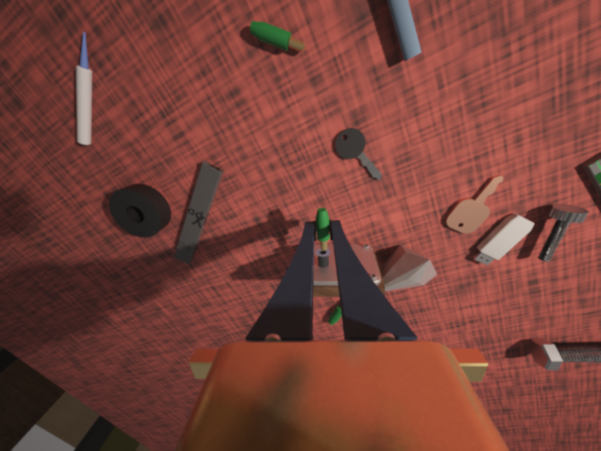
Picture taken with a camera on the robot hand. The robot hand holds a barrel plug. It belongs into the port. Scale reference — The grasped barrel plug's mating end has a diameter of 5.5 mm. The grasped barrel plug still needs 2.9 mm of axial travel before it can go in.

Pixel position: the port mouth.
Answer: [322, 252]
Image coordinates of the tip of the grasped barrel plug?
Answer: [323, 249]
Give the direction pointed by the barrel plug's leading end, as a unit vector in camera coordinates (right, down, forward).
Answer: [0.10, 0.85, 0.53]
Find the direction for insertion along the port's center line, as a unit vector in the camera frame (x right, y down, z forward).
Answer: [0.09, 0.89, 0.45]
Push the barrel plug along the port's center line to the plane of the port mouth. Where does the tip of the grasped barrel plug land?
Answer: [324, 252]
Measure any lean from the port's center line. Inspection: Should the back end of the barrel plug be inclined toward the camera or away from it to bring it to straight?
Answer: The back end should be inclined 5° away from the camera.
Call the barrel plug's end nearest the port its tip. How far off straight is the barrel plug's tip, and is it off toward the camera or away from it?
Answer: 5°, away from the camera
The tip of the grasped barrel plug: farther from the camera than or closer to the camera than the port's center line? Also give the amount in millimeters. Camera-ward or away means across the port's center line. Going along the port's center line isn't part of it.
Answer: farther, 0.3 mm
